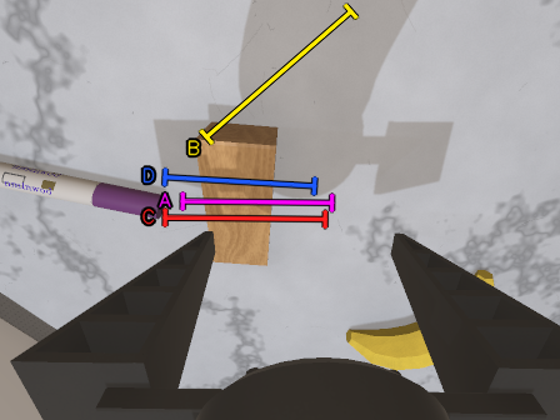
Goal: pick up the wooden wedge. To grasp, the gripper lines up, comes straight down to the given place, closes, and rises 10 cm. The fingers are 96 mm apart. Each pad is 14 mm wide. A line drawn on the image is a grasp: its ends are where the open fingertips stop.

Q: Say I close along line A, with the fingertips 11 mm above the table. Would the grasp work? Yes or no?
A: Yes
